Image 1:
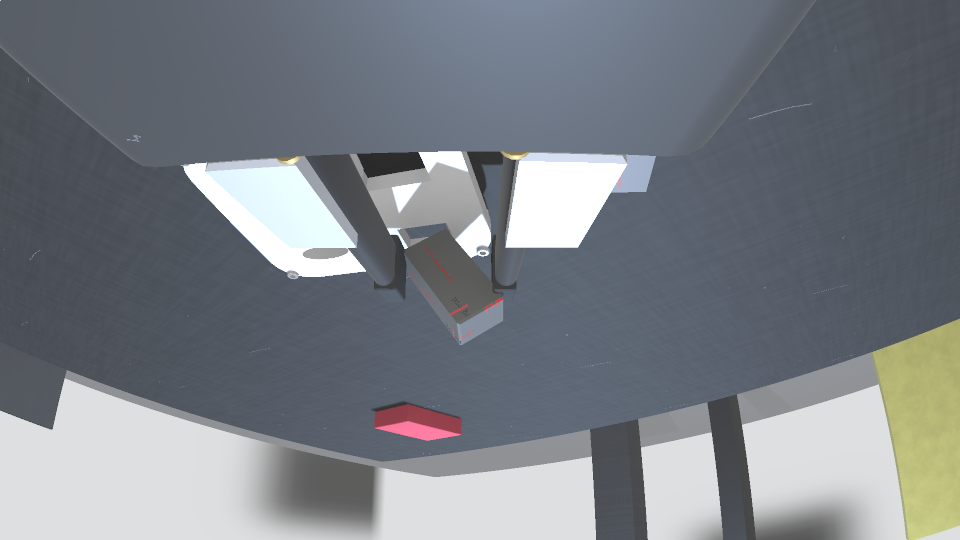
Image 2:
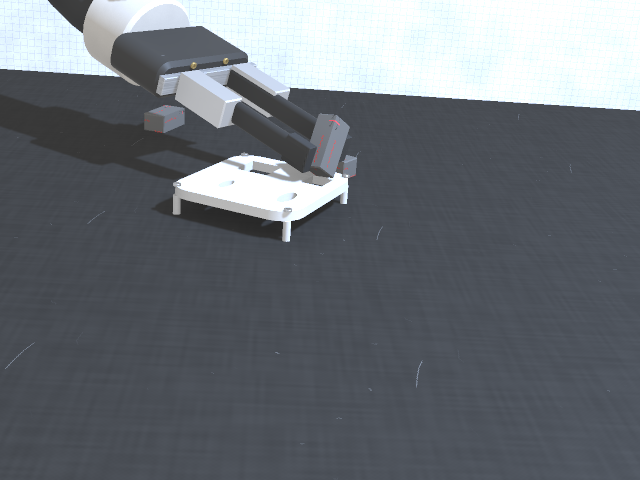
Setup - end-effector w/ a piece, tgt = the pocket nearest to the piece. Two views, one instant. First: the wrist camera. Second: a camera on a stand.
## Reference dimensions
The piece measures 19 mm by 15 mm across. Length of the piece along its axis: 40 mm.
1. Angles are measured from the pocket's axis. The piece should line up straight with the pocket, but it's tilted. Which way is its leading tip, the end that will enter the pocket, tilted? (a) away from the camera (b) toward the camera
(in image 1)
a
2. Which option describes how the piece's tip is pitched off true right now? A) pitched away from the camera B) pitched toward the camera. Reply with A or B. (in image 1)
A
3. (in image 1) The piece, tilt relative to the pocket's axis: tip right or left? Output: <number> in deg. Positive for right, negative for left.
-32.2
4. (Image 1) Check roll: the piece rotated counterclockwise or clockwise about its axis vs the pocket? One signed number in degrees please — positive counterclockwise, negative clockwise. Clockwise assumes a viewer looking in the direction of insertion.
-12.5
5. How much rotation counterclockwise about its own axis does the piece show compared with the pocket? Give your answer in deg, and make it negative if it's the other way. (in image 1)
-12.5
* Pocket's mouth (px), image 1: (426, 238)
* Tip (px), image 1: (425, 251)
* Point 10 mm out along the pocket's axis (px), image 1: (425, 260)
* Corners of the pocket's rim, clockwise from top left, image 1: (396, 231), (445, 224), (455, 246), (409, 252)
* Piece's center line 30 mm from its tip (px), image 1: (467, 303)
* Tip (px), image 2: (317, 172)
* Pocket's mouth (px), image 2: (317, 180)
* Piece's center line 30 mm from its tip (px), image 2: (330, 132)
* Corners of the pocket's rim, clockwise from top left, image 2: (300, 181), (313, 174), (333, 179), (321, 185)
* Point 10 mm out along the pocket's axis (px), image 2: (318, 166)
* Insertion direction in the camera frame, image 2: [-0.07, 0.93, 0.36]
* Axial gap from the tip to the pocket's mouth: 5.8 mm
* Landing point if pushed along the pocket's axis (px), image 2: (317, 180)
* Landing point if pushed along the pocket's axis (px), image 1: (426, 238)
